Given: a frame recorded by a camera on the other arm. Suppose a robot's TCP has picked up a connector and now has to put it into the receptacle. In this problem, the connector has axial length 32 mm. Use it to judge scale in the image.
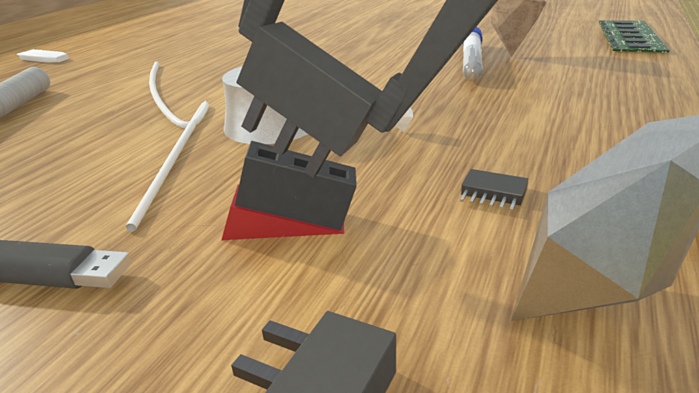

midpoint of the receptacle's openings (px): (303, 162)
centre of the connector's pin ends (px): (279, 150)
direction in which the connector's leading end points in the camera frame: [-0.46, 0.70, 0.55]
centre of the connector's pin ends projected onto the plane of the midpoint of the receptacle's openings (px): (275, 164)
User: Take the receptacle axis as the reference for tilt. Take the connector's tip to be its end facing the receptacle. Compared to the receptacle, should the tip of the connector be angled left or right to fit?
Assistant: Right.
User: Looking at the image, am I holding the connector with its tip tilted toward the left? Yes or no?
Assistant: Yes
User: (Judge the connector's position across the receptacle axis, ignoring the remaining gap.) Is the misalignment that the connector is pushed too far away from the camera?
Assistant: No
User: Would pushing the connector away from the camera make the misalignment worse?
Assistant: No
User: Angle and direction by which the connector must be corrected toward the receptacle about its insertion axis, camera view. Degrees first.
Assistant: 23° counterclockwise
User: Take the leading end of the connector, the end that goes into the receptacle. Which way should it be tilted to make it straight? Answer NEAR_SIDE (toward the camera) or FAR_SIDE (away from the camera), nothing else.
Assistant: NEAR_SIDE
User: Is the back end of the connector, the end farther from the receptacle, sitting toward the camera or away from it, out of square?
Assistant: Toward the camera
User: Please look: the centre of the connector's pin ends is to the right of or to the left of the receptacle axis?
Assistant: left
